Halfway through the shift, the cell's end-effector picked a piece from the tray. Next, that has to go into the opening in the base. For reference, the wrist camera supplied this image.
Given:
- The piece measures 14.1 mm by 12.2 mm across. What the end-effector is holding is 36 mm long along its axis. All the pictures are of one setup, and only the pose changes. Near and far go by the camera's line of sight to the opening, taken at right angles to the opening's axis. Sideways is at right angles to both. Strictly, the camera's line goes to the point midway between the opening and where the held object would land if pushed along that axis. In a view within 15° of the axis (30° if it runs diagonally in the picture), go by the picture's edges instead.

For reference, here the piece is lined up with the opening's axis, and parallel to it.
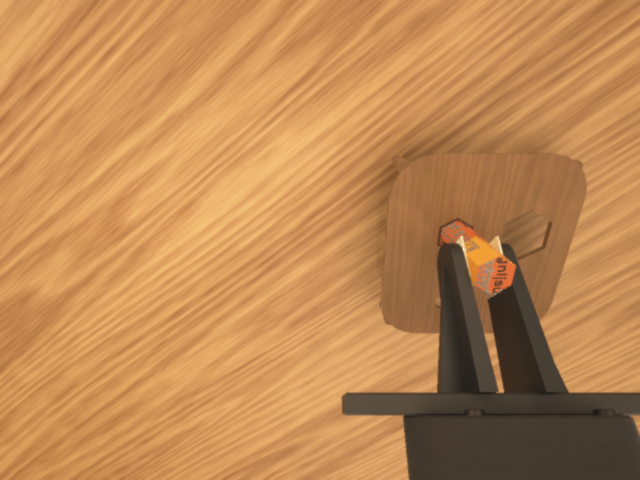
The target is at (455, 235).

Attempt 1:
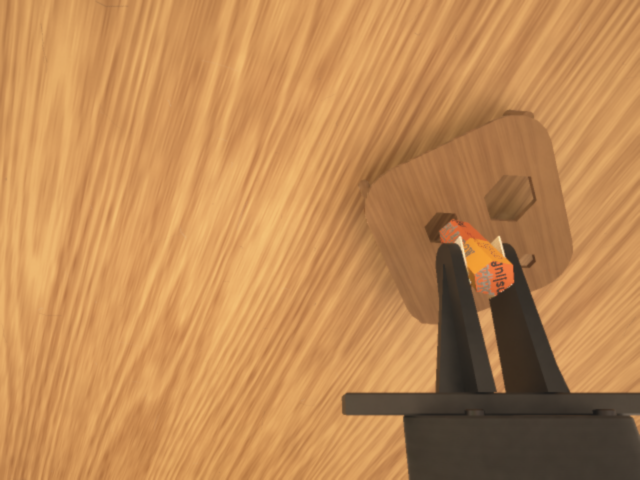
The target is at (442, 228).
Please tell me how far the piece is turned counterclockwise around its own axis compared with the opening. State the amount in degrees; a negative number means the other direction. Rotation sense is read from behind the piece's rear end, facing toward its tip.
-9
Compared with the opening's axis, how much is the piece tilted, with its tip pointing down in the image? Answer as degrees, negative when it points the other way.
-2
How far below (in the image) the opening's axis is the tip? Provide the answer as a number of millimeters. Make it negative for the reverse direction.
0.1
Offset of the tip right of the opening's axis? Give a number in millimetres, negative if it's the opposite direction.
2.8
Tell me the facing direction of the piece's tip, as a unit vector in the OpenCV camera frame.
[-0.01, -0.45, 0.90]

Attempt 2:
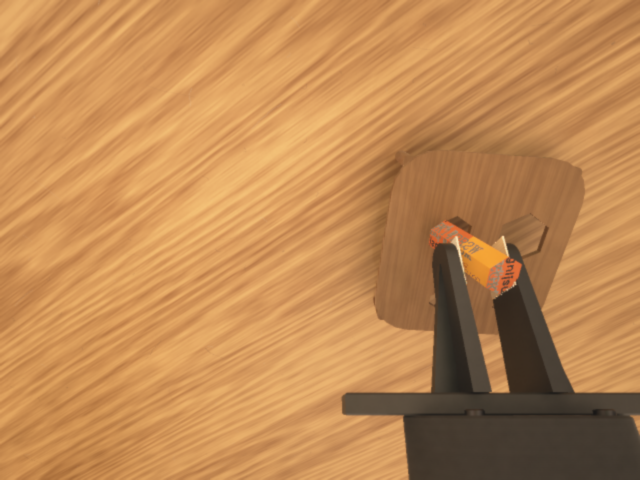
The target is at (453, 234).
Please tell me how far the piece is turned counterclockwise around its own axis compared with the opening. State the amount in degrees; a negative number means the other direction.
4
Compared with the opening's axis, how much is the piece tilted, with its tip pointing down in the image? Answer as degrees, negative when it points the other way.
-1
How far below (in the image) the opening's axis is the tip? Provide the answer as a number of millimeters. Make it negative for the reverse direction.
0.0
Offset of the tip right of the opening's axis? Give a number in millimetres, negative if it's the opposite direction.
-5.0
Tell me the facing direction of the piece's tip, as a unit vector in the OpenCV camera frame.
[-0.24, -0.40, 0.88]

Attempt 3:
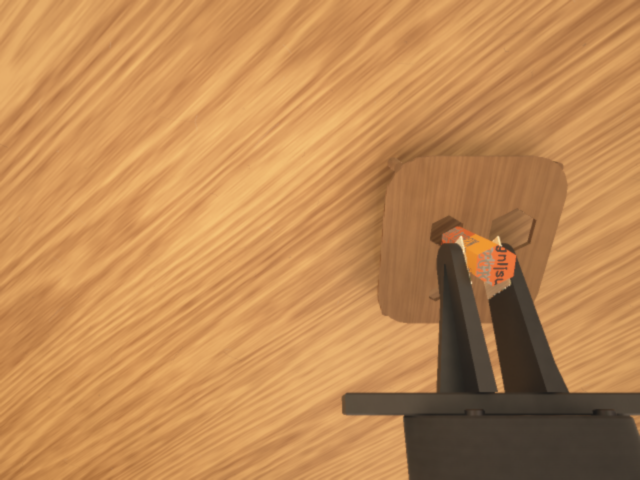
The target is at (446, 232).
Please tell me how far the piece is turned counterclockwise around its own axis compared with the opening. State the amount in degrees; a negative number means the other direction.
0
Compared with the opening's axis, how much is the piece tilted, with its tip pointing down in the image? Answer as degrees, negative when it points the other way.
10
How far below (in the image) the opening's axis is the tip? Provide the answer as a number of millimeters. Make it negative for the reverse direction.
0.0
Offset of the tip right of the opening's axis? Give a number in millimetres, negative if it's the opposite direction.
0.1
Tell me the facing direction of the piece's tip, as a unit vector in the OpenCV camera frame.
[0.04, -0.23, 0.97]

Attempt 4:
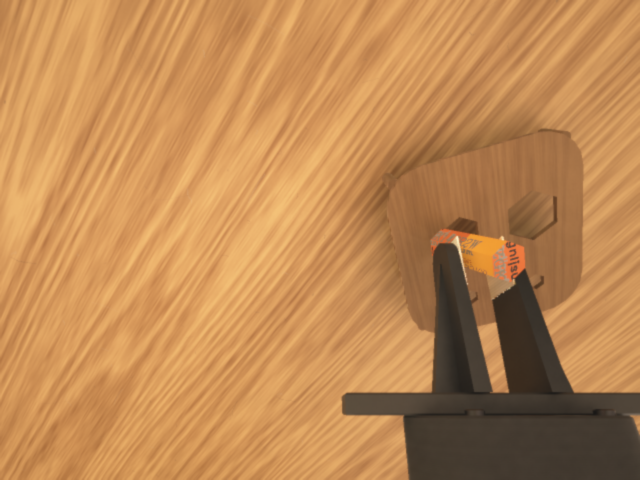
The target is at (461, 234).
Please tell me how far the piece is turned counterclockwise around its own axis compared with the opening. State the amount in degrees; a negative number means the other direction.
-6
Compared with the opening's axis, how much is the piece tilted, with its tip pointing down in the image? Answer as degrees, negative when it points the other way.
13
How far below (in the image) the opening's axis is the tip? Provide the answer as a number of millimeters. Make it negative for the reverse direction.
2.9
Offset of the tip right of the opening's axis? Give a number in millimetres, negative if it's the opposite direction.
-8.6
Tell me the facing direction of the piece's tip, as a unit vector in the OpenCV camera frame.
[-0.24, -0.17, 0.96]

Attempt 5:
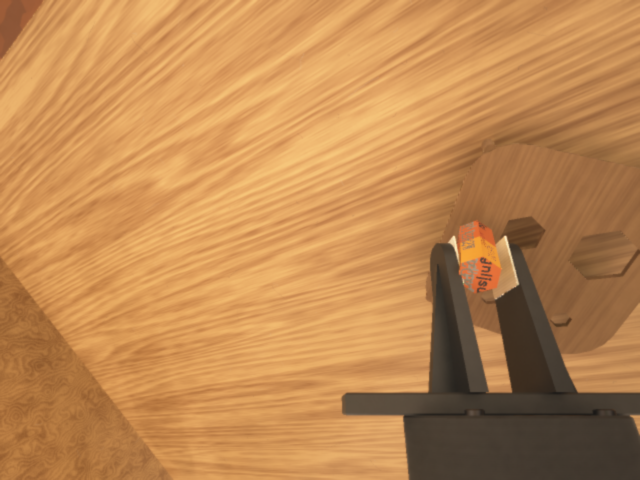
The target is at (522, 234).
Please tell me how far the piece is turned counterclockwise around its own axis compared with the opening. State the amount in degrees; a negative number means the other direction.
10
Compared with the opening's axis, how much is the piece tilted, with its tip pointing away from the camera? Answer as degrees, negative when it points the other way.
1
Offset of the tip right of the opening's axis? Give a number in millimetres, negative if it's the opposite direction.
-17.4
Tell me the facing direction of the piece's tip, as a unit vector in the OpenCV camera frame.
[0.34, -0.40, 0.85]
